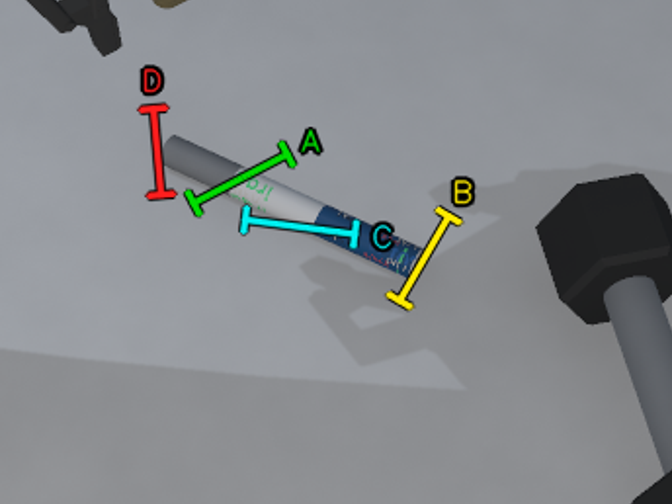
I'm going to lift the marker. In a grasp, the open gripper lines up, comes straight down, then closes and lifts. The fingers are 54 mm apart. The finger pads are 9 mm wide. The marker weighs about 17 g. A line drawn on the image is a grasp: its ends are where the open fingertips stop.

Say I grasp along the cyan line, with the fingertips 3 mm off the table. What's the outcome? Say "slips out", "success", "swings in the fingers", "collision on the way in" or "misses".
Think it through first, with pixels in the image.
Open fingertips: (245, 219) and (354, 234)
Way in: a finger hits the marker at (355, 227).
Answer: collision on the way in
